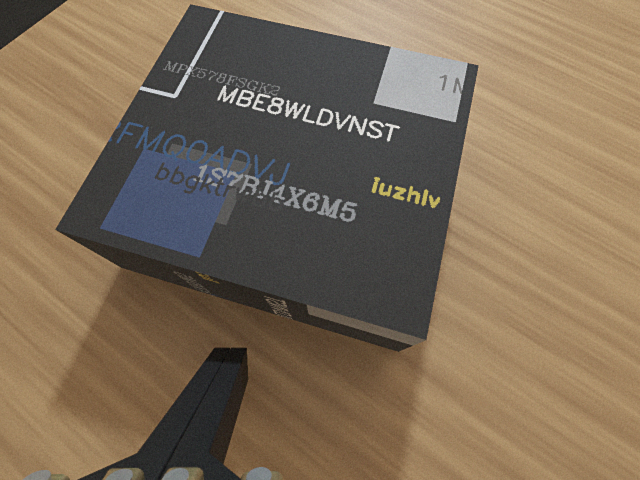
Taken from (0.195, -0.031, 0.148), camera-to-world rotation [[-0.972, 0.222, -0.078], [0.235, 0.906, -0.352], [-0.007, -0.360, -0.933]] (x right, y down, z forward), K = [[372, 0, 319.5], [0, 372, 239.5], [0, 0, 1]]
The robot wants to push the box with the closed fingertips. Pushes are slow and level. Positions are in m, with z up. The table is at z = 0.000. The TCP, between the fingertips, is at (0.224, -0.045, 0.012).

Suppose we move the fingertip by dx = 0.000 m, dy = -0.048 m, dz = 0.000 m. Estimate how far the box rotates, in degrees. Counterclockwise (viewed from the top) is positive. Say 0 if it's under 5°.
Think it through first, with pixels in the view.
The push goes from (231, 364) to (212, 238).
In the view, it goes mostly up.
The center of mass is at (290, 171). Projected to the push's height, it's at (292, 182).
The push's line passes left of the center of mass.
Pushing up, left of the center of mass, turns it clockwise.
Answer: -15

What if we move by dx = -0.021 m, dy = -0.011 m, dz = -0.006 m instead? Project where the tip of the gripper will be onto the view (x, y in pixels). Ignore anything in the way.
(284, 322)
